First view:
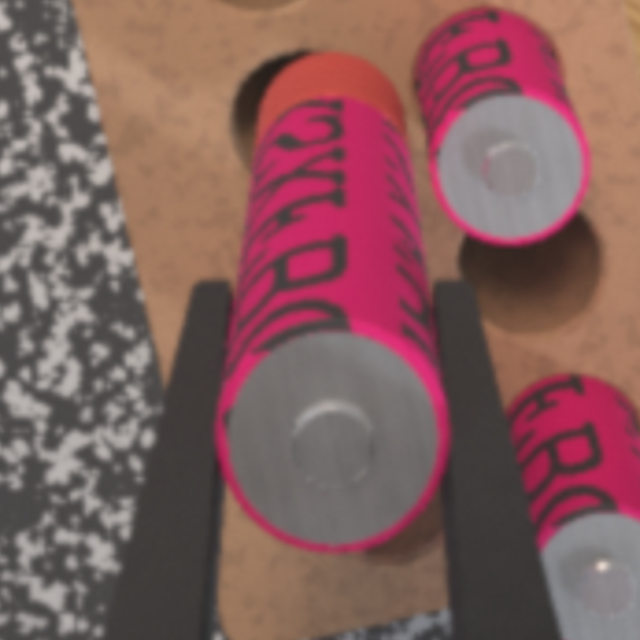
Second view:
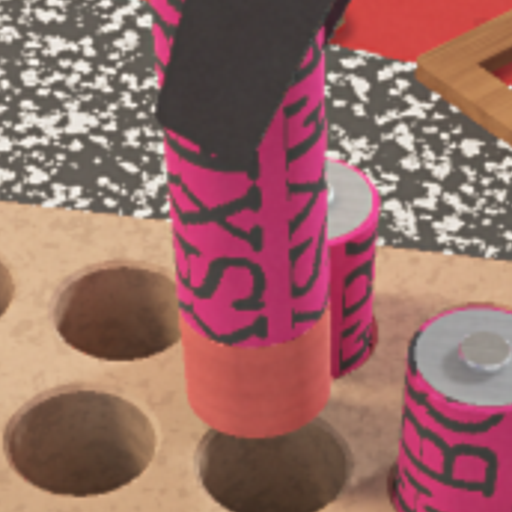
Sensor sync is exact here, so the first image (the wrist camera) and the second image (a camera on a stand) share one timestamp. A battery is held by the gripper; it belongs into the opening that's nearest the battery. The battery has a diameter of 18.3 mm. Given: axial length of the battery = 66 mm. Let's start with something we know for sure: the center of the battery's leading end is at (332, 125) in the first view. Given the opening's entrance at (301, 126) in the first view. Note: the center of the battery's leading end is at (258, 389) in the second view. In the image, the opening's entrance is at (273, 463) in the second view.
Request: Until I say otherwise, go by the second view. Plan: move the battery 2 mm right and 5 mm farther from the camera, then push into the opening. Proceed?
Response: No. That move goes the wrong way. Tilt the battery's rear end 3 deg right, pivoting on its tip. Shift the battery 2 mm right and 5 mm closer to the camera. Then push it straight in.
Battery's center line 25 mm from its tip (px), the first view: (332, 213)
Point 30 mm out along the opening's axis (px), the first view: (295, 246)
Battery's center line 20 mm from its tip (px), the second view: (251, 268)
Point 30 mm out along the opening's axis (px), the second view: (277, 289)
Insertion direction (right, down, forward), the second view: [-0.01, 0.66, 0.75]
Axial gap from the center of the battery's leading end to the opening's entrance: 8 mm
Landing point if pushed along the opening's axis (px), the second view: (258, 433)
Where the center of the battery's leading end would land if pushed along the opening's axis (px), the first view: (332, 97)
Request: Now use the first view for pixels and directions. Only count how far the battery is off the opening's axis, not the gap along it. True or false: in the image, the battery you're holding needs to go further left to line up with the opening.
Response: True
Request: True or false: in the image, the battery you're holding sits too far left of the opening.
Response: False
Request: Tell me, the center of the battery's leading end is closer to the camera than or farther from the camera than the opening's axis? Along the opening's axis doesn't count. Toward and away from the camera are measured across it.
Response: Closer
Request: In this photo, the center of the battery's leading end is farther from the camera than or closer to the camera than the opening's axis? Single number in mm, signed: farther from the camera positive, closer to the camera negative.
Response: -4
